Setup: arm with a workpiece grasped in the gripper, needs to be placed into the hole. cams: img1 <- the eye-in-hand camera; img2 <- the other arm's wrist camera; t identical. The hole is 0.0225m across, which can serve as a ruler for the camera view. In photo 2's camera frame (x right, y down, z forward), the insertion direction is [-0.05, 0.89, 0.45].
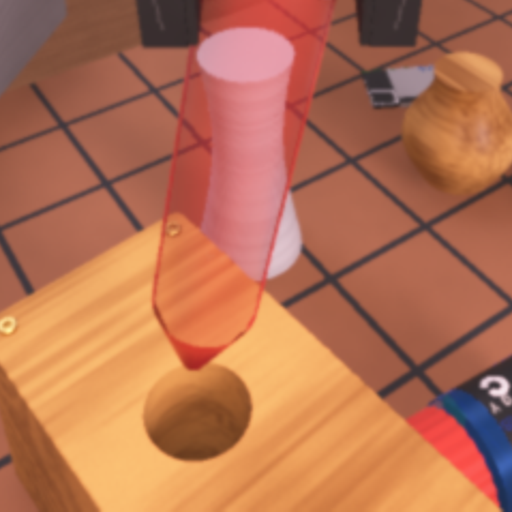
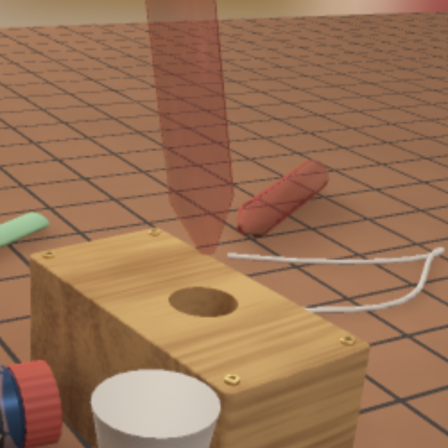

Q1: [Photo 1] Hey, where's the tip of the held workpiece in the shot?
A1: (193, 359)
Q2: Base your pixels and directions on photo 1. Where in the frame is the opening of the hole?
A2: (197, 409)
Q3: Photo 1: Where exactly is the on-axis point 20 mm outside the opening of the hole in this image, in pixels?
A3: (192, 344)
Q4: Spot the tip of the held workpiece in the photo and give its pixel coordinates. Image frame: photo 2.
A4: (207, 252)
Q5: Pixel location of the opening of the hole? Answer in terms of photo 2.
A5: (203, 301)
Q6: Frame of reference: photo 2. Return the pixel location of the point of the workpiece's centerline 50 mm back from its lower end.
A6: (190, 92)
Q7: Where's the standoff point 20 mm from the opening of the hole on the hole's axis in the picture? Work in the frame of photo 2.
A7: (208, 243)
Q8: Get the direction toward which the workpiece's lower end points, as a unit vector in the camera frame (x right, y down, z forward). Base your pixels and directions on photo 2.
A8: [0.12, 0.91, 0.41]
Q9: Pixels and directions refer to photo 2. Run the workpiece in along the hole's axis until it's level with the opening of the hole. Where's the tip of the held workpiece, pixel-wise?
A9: (203, 300)
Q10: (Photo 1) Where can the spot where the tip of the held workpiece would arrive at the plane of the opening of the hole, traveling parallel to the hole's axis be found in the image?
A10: (197, 412)
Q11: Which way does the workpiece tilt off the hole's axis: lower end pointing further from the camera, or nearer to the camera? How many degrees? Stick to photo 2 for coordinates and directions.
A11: nearer, 2°
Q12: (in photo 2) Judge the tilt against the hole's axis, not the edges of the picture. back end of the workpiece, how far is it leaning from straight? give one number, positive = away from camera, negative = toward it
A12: +2°
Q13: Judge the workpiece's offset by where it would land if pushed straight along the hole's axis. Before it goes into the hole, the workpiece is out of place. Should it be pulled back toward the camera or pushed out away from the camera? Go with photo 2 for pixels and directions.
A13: Pulled back
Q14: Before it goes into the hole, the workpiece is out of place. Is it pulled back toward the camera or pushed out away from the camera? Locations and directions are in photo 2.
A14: Pushed out
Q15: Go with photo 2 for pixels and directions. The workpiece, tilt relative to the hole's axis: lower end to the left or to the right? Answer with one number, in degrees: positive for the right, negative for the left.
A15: 10
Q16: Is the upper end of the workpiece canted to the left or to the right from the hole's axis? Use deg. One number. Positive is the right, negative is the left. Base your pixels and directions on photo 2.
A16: -10
